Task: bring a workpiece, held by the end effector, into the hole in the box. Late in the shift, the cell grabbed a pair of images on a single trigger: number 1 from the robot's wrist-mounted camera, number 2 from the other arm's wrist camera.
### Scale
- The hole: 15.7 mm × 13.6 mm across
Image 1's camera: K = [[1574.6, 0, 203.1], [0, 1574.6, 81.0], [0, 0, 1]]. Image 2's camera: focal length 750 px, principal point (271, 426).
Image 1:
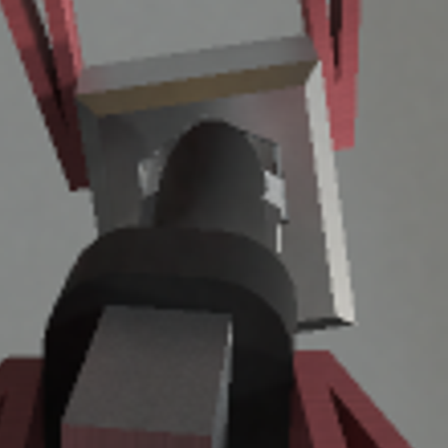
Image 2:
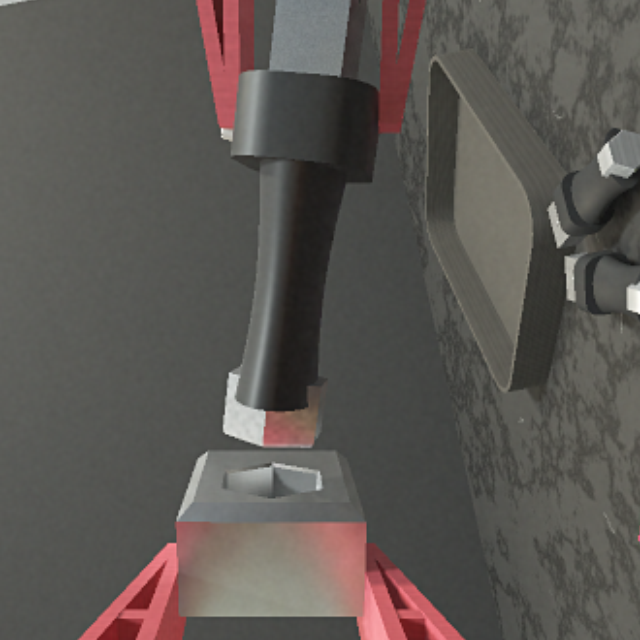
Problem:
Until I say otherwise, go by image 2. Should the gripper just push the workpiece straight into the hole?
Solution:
Not yet. Tilt the workpiece's back end 7° left, pivoting on its leading end. Roll it 11° counterclockwise, as seen from its back end. Then guide it straight in.
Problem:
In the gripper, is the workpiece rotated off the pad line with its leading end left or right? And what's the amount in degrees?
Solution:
Left, 7°
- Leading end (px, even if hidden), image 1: (215, 211)
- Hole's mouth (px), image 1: (213, 192)
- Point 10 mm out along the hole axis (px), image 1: (217, 222)
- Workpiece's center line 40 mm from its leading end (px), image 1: (174, 386)
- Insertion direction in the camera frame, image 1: [-0.03, -0.21, 0.98]
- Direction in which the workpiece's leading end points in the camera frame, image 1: [0.09, -0.25, 0.97]
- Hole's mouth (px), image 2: (272, 479)
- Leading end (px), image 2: (272, 435)
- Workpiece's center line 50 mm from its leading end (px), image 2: (317, 66)
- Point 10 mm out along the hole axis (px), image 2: (272, 413)
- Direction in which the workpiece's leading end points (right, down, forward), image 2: [-0.12, 0.97, 0.23]
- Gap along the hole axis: 0.7 cm
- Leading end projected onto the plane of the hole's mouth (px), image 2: (272, 479)
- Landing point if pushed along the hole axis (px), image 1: (213, 192)
